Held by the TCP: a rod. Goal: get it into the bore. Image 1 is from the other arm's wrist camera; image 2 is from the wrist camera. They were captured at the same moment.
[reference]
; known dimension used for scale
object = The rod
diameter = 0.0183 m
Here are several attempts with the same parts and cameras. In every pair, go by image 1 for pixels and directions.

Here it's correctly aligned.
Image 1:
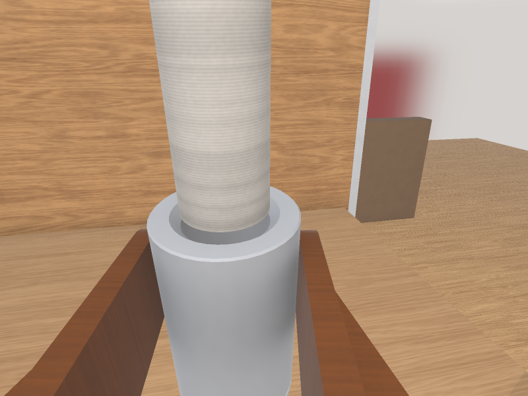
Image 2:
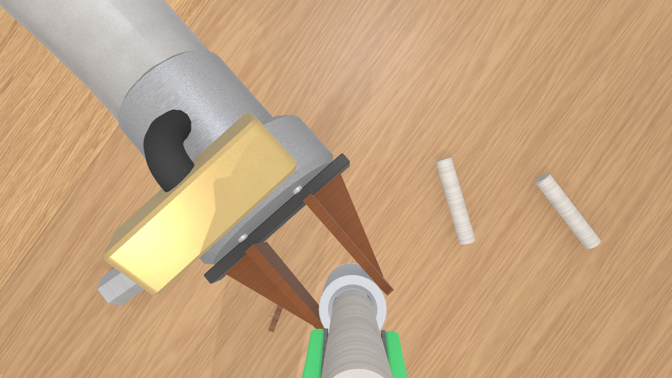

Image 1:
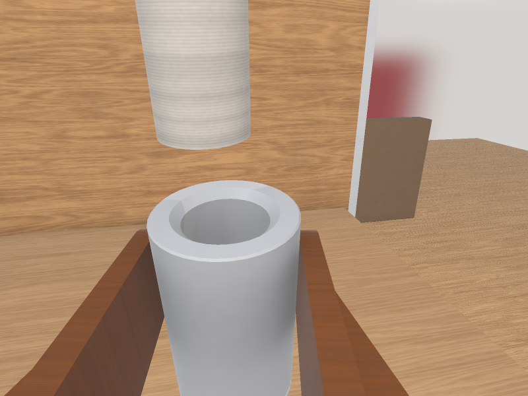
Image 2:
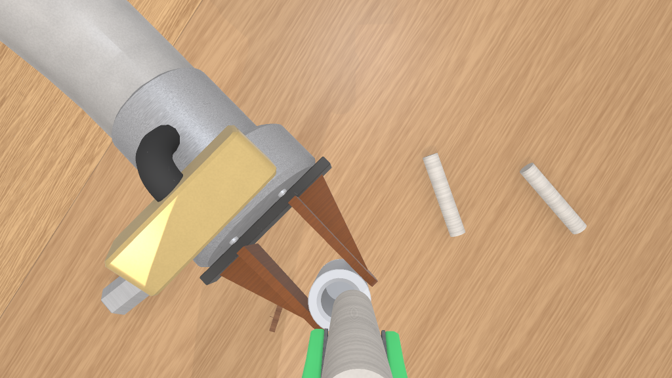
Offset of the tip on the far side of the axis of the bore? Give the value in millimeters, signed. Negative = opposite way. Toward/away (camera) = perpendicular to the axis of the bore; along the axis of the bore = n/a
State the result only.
+5.6
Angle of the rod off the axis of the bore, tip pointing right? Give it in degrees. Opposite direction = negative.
0
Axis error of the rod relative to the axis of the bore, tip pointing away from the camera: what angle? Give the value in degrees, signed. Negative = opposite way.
0
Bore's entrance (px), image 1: (225, 211)
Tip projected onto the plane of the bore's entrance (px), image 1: (210, 199)
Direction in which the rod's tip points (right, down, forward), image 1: [0.00, 0.88, 0.48]

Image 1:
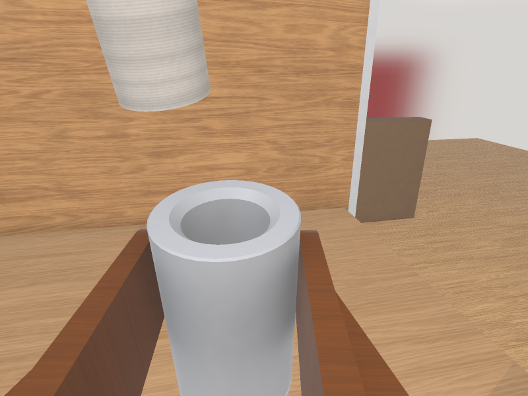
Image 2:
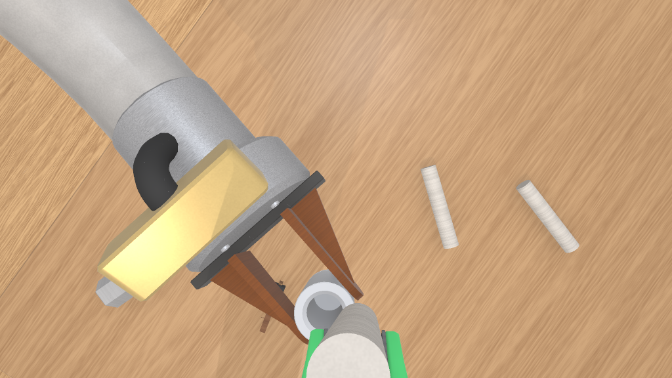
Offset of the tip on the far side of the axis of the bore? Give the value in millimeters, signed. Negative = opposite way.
+13.0
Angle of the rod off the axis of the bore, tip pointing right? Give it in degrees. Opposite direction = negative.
+5
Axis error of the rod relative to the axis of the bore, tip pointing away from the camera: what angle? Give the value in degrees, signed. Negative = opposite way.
+7
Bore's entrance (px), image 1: (225, 211)
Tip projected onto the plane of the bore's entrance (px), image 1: (178, 188)
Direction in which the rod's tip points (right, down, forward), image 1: [0.06, 0.81, 0.59]

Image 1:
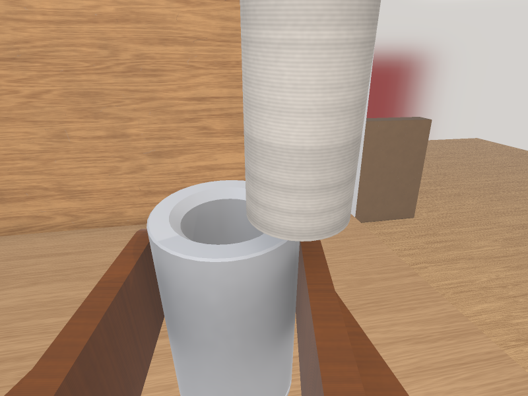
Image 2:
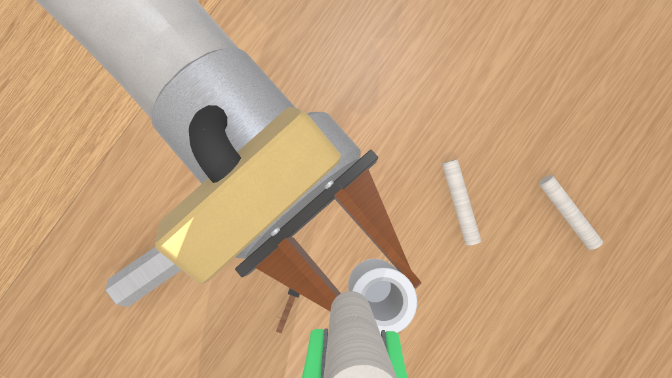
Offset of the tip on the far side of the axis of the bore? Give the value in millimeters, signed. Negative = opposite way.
-8.3
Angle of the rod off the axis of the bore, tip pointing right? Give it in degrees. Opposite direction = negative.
0
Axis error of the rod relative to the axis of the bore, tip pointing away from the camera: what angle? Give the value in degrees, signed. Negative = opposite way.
0
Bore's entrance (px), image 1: (225, 211)
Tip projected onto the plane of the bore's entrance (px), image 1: (296, 233)
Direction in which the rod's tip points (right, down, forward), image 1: [0.00, 0.88, 0.48]

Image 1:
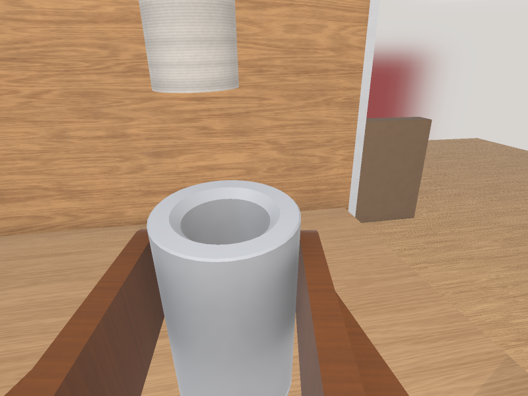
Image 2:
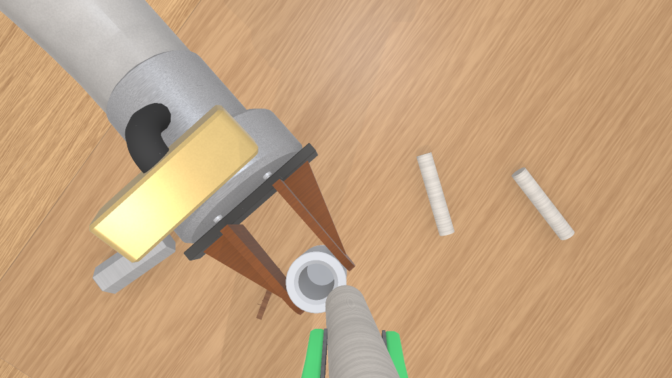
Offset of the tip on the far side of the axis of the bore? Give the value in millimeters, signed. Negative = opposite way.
+16.1
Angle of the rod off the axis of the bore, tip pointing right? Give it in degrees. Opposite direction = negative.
0
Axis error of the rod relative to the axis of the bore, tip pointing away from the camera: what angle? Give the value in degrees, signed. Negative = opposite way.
-5
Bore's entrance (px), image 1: (225, 211)
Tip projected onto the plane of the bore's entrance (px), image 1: (205, 180)
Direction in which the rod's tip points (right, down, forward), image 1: [0.02, 0.91, 0.41]

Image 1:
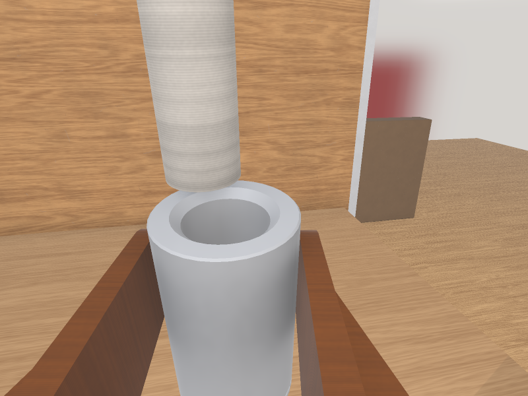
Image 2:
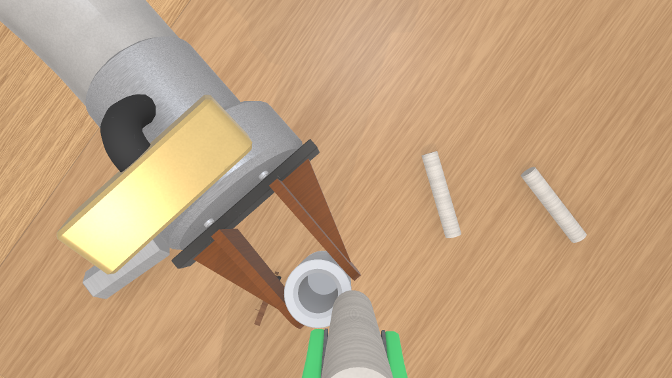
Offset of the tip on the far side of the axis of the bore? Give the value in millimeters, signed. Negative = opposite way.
+17.2
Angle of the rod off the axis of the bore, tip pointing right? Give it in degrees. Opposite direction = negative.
0
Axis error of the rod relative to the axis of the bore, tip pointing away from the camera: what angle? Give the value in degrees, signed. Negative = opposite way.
0
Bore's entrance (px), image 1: (225, 211)
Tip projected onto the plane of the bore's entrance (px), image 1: (204, 178)
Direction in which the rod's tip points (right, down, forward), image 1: [0.01, 0.88, 0.48]
